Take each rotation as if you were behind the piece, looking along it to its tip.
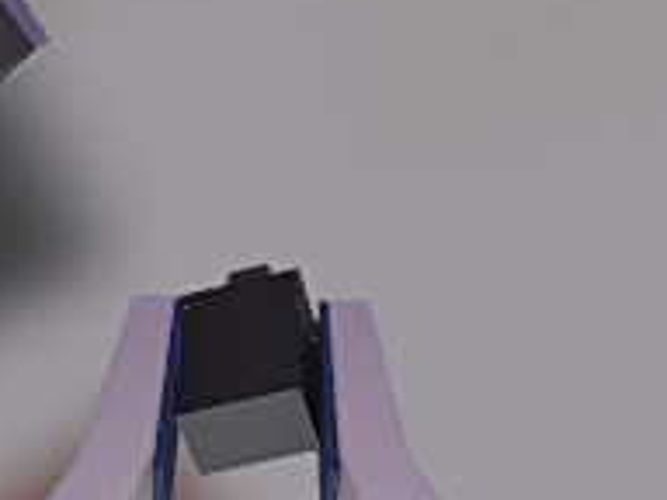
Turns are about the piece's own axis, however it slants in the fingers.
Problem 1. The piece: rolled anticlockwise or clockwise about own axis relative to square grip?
Anticlockwise
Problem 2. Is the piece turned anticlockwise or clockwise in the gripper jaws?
Anticlockwise
